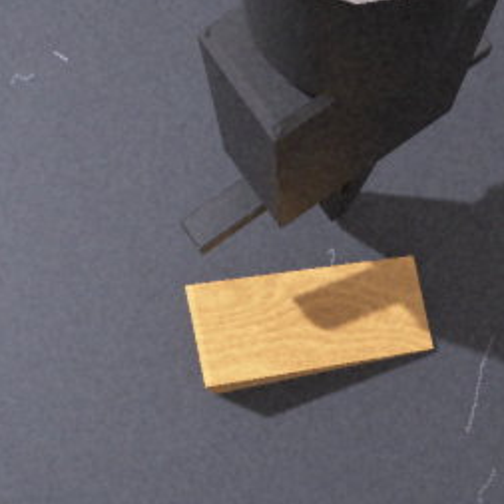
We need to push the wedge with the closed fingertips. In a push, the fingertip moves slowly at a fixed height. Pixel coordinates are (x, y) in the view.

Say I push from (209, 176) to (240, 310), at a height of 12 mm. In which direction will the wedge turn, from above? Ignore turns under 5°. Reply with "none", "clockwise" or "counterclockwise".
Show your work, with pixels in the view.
In the view, it goes mostly down.
The center of mass is at (284, 327).
The push's line passes left of the center of mass.
Pushing down, left of the center of mass, turns it counterclockwise.
Answer: counterclockwise
